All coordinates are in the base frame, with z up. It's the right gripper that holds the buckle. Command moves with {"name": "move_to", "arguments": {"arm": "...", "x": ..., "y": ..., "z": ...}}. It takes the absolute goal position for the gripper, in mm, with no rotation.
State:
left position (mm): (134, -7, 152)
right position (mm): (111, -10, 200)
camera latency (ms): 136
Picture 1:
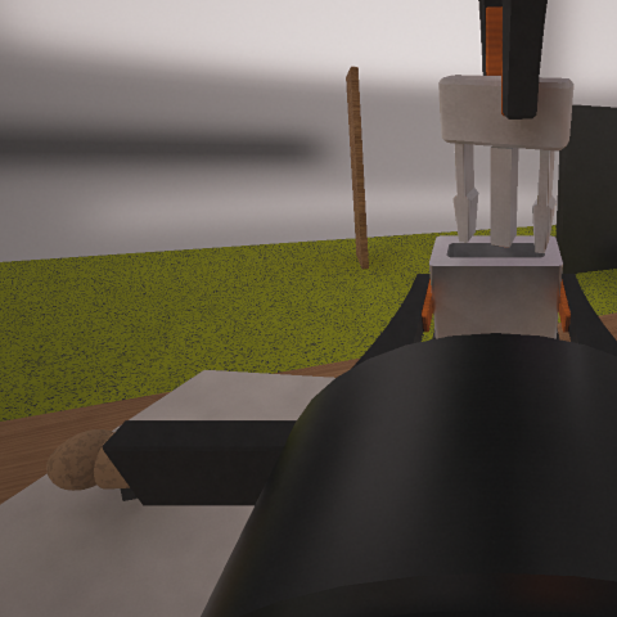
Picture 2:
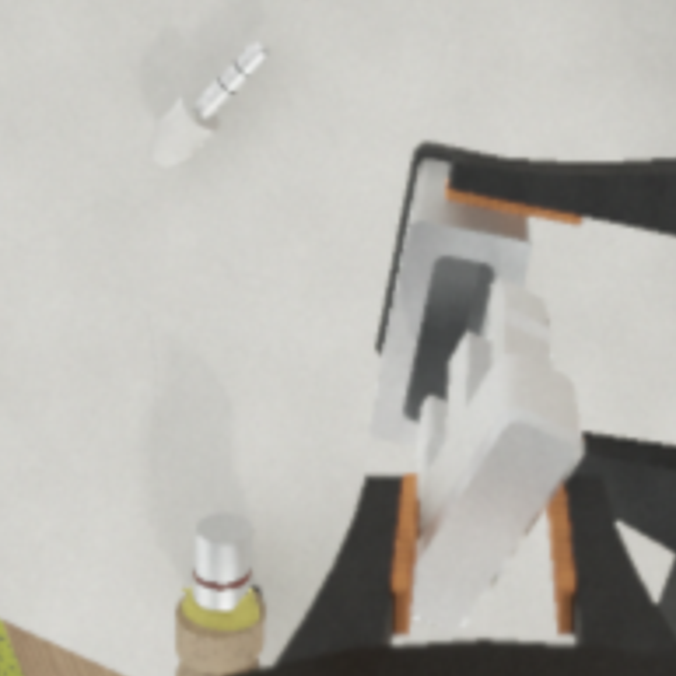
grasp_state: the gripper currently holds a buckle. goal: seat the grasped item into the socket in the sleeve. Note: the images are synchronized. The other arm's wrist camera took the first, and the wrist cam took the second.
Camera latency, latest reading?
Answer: 136 ms
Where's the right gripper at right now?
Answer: (111, -10, 200)
